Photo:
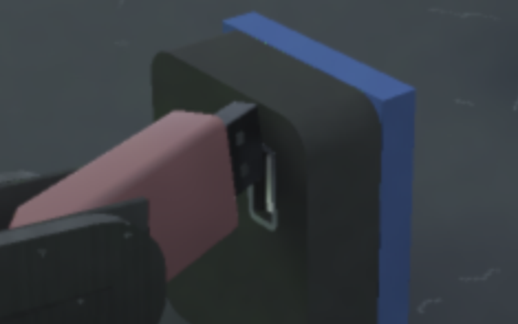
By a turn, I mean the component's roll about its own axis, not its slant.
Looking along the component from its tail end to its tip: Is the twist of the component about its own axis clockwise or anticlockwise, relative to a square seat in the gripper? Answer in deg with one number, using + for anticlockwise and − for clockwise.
0
